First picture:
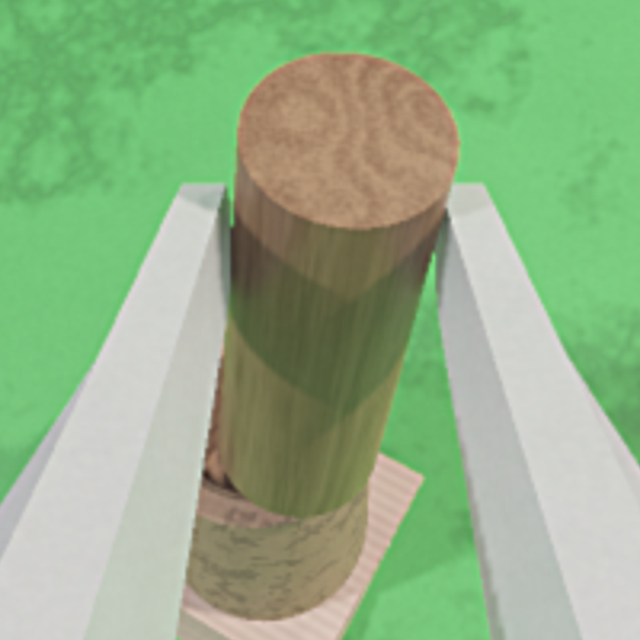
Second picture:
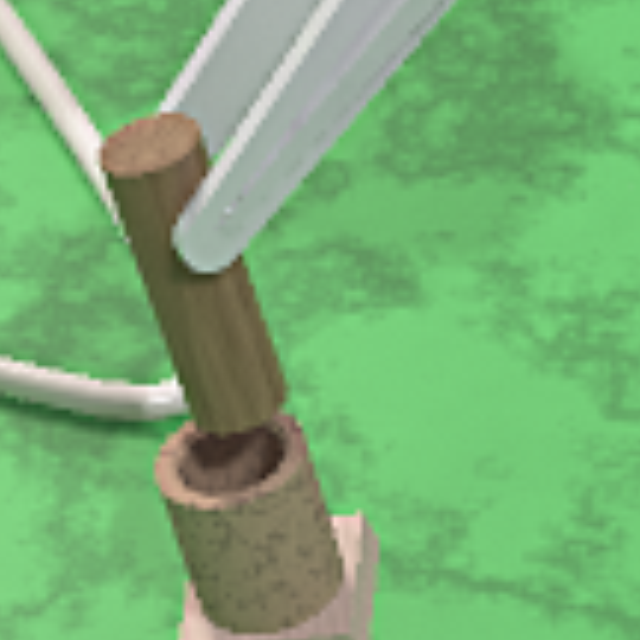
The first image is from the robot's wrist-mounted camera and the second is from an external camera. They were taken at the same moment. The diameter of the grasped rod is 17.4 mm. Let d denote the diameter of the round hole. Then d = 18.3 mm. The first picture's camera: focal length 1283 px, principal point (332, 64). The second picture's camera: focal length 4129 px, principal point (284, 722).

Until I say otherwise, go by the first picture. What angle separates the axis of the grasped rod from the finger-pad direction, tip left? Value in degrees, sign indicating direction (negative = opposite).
+5
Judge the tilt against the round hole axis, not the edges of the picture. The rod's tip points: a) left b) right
a
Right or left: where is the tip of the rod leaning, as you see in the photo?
left
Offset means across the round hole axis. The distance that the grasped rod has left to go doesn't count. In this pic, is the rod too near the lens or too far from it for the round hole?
Too near
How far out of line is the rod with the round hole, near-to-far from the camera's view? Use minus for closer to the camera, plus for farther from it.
-6 mm
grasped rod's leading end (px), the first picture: (298, 439)
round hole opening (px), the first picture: (257, 413)
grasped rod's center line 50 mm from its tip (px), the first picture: (345, 158)
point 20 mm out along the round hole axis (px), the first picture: (249, 323)
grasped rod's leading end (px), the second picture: (239, 402)
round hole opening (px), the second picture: (229, 454)
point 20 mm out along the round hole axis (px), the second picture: (200, 365)
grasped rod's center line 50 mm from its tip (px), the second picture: (154, 158)
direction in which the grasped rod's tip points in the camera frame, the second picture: [0.27, 0.74, 0.61]
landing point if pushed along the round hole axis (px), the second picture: (246, 425)
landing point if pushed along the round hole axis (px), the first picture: (299, 459)
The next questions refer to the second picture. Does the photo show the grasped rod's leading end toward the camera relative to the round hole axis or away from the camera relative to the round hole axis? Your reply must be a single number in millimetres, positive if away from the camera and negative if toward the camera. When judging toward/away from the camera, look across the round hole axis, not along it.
+6
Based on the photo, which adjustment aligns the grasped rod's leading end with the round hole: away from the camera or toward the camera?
toward
